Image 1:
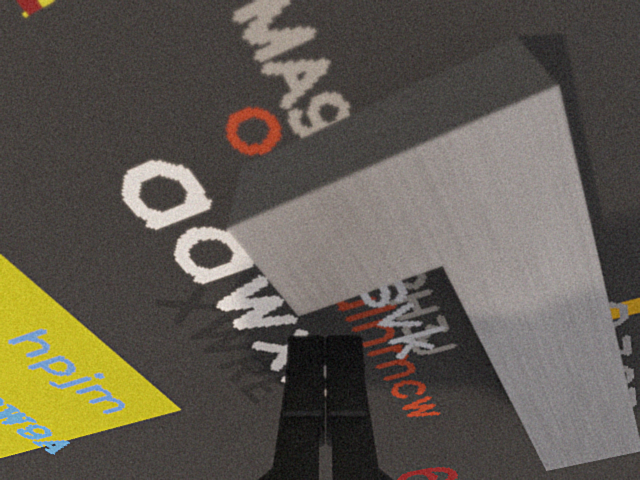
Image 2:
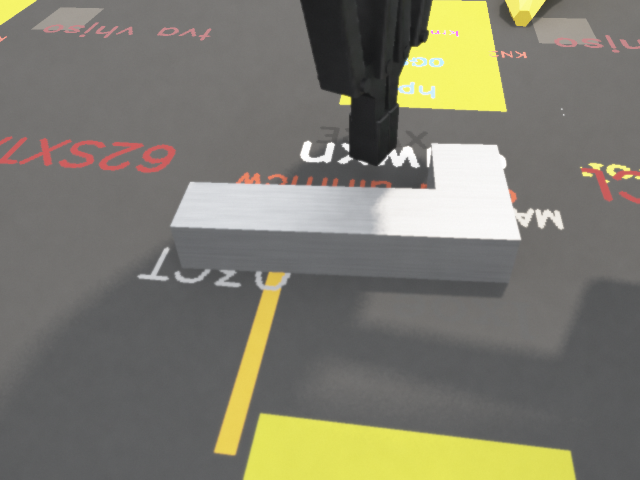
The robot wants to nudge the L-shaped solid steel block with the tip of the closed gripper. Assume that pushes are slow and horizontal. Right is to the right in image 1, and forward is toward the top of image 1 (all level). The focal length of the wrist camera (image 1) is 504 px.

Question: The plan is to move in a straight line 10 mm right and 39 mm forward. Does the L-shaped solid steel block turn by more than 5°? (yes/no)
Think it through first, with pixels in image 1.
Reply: The push goes from (325, 352) to (383, 211).
In image 1, it goes mostly up.
The center of mass is at (499, 291). Projected to the push's height, it's at (500, 296).
The push's line passes left of the center of mass.
Pushing up, left of the center of mass, turns it clockwise.
Answer: yes
